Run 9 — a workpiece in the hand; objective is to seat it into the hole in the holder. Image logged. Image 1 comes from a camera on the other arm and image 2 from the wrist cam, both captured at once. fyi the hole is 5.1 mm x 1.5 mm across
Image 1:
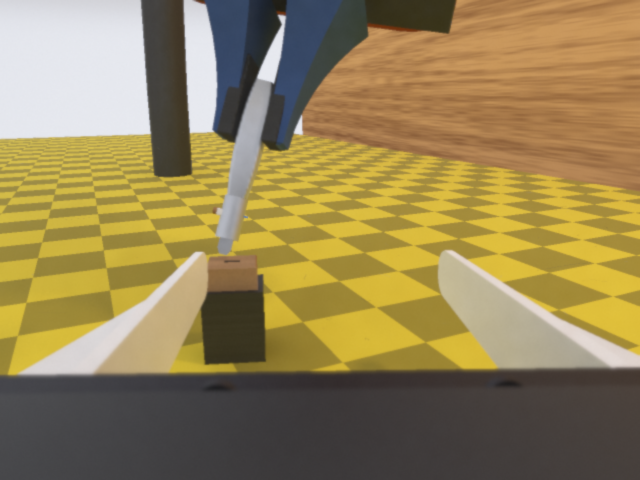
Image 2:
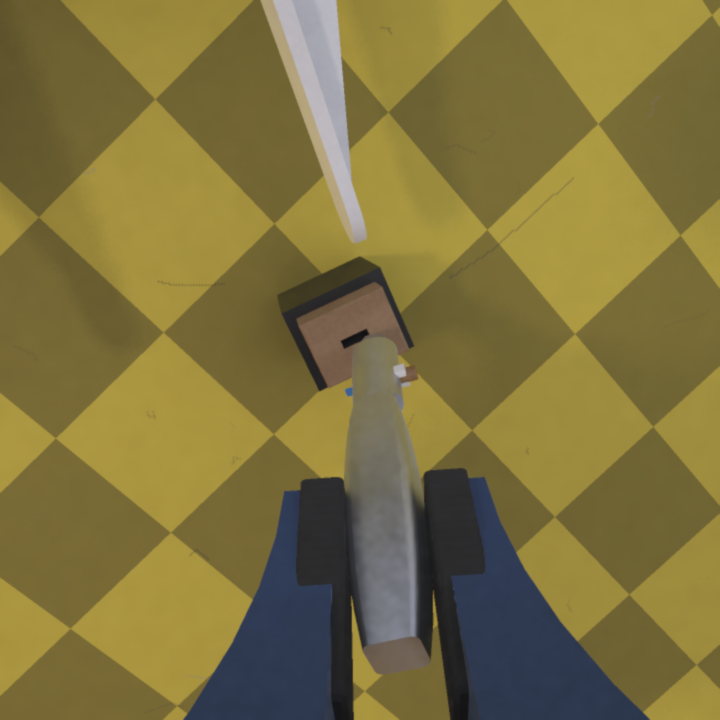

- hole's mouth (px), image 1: (232, 261)
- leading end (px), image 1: (222, 254)
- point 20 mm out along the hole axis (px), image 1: (229, 202)
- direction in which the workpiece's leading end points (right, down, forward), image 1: [-0.23, 0.97, -0.06]
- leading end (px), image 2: (372, 335)
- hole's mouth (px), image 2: (355, 338)
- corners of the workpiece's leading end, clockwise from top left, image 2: (365, 336), (379, 332), (380, 334), (366, 338)
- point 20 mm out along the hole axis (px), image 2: (374, 365)
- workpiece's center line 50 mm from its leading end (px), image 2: (391, 580)
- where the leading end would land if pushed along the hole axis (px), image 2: (370, 332)
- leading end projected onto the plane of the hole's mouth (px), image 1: (223, 261)
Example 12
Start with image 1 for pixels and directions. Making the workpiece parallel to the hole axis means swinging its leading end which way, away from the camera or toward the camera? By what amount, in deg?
away, 17°
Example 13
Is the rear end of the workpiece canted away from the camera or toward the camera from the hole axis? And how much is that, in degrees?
away, 17°
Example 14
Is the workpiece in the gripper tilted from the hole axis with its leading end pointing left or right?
left
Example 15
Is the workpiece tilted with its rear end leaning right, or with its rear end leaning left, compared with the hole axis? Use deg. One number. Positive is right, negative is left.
17
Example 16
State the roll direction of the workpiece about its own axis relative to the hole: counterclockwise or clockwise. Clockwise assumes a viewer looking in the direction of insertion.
clockwise
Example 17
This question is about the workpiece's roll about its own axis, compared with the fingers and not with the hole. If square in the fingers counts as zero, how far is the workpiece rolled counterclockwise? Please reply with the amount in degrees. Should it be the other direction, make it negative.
14
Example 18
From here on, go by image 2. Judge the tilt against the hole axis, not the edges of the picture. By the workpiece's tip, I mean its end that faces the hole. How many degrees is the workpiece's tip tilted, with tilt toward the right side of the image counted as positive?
7°
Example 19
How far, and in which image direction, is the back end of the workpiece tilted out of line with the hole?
7° to the left
